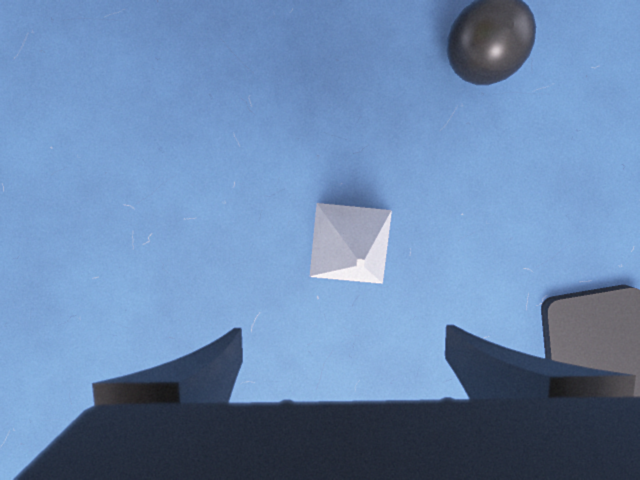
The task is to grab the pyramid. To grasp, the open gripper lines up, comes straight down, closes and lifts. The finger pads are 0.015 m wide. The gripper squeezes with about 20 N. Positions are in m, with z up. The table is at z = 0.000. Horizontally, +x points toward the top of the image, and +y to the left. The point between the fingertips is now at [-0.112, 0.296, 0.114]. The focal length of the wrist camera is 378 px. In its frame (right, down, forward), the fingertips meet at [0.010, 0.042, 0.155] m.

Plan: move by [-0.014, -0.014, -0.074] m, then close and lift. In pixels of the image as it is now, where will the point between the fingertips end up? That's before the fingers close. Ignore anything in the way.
[358, 314]

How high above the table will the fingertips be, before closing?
0.040 m

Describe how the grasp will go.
The fingers miss it, and close on air.

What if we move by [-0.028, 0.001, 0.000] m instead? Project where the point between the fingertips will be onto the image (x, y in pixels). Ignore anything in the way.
[340, 406]

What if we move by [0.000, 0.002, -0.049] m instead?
[333, 304]

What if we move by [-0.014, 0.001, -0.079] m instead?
[333, 310]

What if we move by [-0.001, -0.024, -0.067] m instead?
[377, 296]
